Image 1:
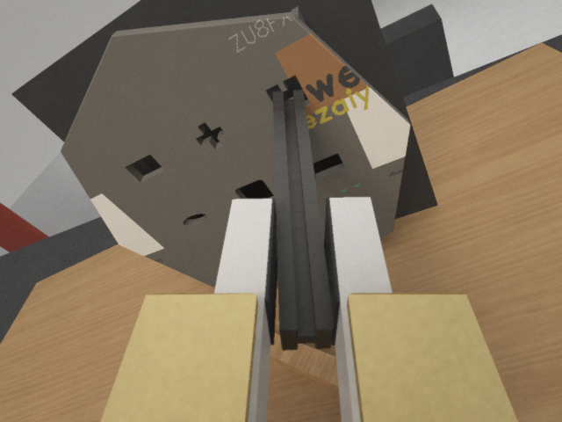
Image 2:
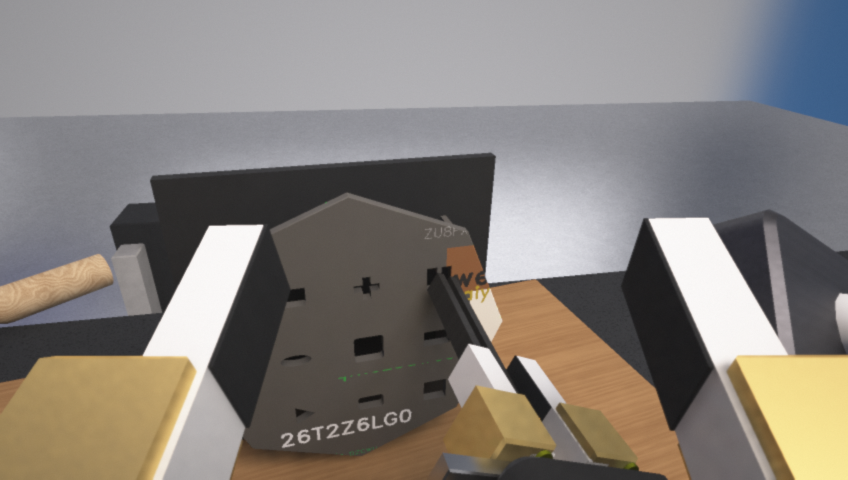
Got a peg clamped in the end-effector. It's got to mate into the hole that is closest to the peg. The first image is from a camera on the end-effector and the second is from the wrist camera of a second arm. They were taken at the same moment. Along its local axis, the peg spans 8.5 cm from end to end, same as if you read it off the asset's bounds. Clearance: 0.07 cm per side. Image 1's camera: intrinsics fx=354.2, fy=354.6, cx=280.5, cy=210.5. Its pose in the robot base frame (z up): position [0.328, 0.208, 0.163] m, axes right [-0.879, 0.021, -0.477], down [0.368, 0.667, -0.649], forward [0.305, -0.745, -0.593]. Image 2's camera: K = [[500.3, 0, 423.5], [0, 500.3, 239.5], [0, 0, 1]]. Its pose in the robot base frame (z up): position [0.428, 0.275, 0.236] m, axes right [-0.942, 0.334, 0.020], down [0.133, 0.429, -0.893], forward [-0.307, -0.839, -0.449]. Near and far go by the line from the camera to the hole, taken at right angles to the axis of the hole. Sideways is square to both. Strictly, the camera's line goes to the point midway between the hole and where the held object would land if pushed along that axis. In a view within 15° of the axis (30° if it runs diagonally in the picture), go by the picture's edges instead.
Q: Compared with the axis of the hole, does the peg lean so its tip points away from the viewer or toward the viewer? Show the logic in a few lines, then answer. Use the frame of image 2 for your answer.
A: If it were straight, the peg would be seen about 36° from end-on
It's seen about 43° from end-on
Its tail end leans 43 - 36 = 7° away from the viewer, so its tip points toward the viewer
=> Toward
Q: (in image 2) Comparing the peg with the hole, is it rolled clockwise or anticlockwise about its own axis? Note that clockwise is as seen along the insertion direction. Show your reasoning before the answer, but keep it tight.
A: Across its tip, its midline runs from (436, 291) to (446, 274)
Matched to the hole, that would run from (440, 291) to (442, 274)
So it's rolled about 26° clockwise
=> Clockwise
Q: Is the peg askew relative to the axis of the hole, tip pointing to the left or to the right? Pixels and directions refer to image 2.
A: Right
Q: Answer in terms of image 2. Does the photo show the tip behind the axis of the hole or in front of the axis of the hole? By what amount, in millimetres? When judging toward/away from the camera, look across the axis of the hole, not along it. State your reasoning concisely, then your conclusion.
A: Image 2: tip at (441, 283), hole at (439, 278)
Image 1: tip at (288, 103), hole at (288, 97)
Let g be the gap along the axis, d the offset away from image 2's camera, and s the offset to the right in image 2
s ≈ -0.3 mm
In image 2 it looks 2.4 mm out along the axis: 0.59 g + 0.81 d = 2.4
In image 1 it looks 0.2 mm across the axis (right is positive): 0.85 d + 0.53 s = 0.2
Solving: g = 3.5 mm, d = 0.4 mm
=> Behind, 0.4 mm
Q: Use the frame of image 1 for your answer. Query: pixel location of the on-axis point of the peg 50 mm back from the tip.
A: (296, 208)
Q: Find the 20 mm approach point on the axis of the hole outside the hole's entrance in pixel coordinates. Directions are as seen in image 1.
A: (287, 125)
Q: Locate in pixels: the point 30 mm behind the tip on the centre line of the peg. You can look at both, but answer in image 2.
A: (462, 326)
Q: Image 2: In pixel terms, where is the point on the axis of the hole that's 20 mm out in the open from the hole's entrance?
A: (452, 301)
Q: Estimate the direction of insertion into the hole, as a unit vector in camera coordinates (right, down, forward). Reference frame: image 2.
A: [-0.28, -0.44, 0.86]
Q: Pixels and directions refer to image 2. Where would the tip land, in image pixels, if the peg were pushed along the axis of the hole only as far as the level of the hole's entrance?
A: (439, 279)
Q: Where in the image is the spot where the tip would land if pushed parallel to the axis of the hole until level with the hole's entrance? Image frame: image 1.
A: (288, 98)
